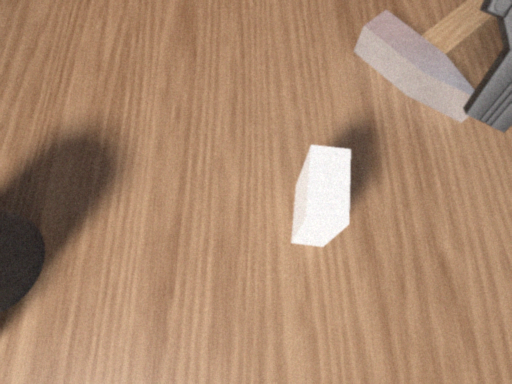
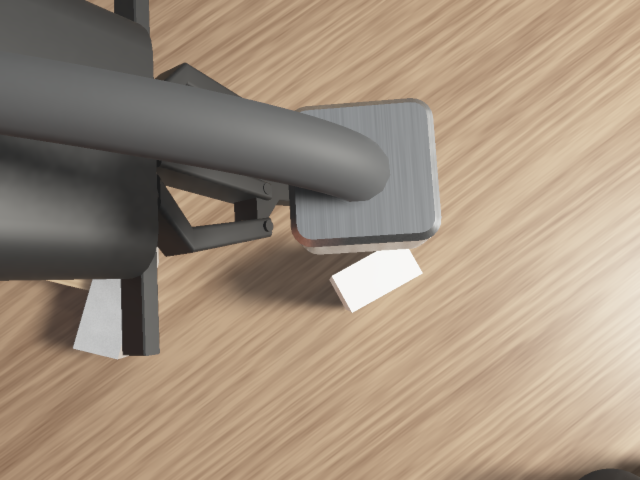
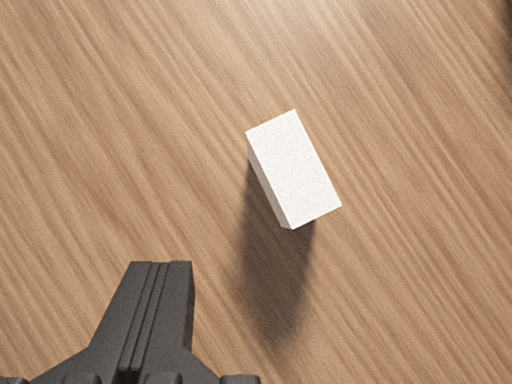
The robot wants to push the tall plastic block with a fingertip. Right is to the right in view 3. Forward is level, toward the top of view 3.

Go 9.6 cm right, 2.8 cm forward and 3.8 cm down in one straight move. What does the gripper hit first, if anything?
Nothing
